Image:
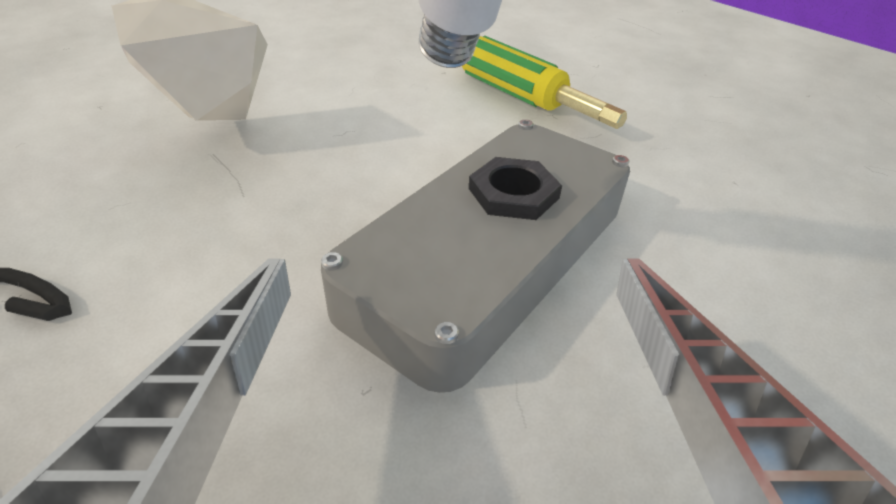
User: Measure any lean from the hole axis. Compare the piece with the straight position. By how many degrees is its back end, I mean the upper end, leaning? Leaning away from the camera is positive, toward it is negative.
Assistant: -24°
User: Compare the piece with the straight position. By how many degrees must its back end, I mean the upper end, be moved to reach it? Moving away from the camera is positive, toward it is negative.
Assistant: +24°
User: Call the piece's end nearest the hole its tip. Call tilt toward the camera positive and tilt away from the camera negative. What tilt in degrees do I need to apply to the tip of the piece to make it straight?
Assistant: +24°
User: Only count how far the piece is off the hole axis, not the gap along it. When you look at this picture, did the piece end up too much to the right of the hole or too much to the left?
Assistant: left
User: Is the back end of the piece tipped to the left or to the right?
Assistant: right
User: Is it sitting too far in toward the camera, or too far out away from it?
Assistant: Too far in toward the camera
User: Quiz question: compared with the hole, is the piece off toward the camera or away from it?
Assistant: Toward it
